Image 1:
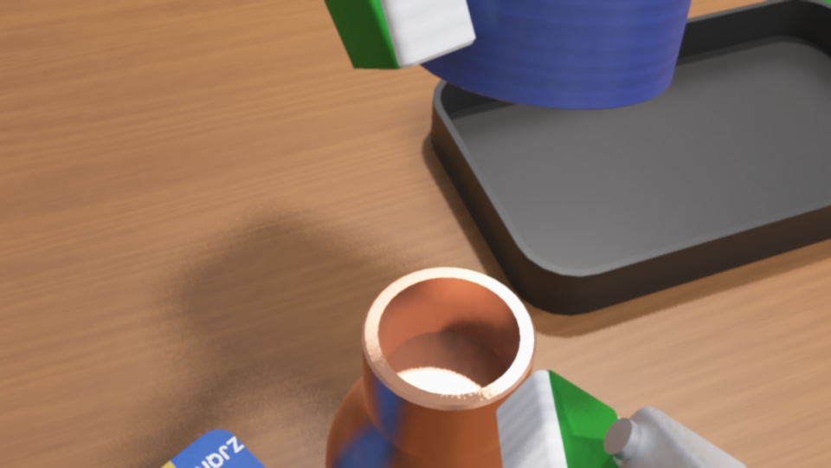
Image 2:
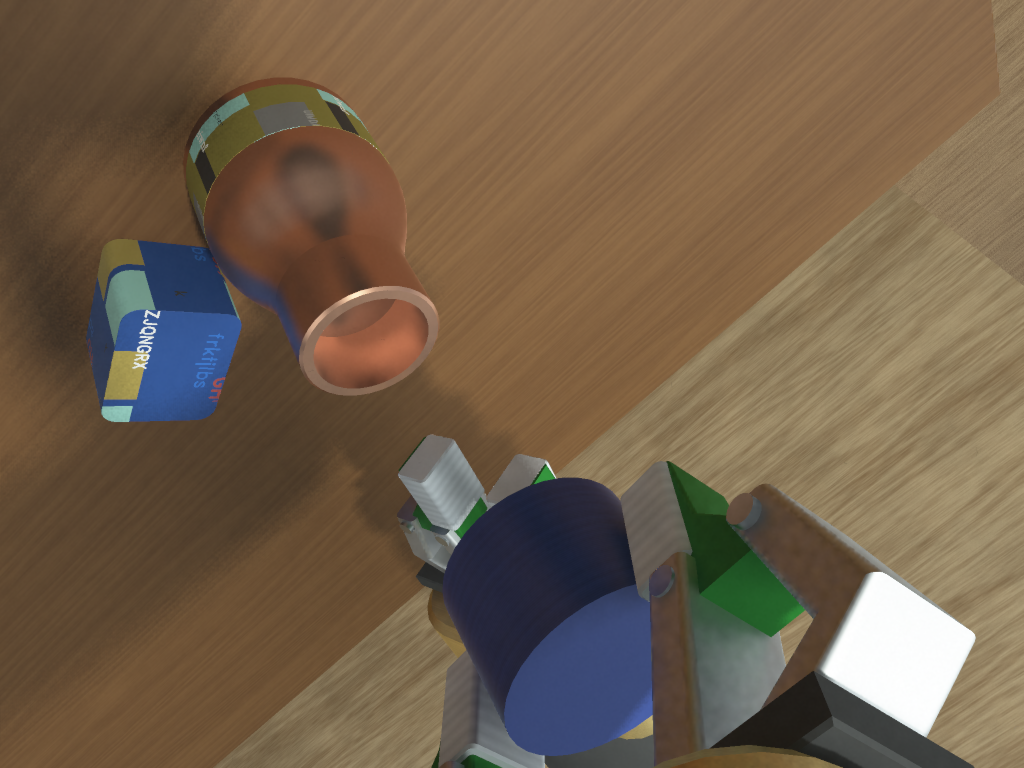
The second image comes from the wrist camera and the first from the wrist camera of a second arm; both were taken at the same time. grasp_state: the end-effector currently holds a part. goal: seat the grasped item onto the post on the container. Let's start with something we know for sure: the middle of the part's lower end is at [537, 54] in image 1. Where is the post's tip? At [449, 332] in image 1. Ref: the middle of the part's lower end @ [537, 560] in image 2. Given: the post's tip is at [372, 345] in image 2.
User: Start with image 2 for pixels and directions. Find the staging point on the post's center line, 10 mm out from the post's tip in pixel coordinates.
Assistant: [387, 375]
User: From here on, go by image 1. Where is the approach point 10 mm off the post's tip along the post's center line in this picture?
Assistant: [452, 300]
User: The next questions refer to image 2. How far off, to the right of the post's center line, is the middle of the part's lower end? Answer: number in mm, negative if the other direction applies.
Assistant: 9.1
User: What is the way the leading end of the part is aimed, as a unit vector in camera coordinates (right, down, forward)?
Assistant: [-0.41, -0.49, 0.77]
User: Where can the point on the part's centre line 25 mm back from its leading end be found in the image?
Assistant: [605, 661]
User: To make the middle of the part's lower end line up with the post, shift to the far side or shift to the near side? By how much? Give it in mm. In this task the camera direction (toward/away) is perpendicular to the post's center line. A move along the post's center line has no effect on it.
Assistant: far side, 0.8 mm
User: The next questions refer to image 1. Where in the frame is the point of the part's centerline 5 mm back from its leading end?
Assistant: [543, 21]
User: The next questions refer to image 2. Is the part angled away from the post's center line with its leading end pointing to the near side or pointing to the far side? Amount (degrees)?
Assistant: far side, 16°
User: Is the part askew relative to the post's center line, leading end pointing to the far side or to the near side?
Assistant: far side
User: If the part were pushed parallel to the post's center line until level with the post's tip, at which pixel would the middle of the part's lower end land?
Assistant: [406, 325]
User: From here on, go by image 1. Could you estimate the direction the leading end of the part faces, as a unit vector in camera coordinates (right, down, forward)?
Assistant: [-0.09, 0.85, 0.53]
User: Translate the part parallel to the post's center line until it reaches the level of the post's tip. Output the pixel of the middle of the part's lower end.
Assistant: [495, 331]
